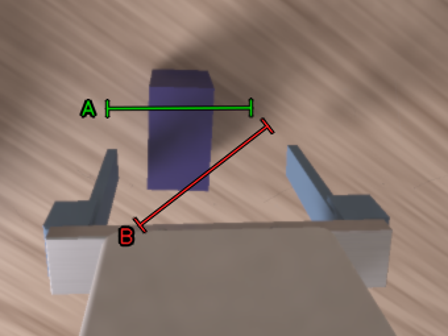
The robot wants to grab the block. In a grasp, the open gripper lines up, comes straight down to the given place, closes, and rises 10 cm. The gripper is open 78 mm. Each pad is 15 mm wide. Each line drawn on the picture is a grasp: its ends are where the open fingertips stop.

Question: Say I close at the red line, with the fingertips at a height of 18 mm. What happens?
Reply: It slips out as the fingers close.
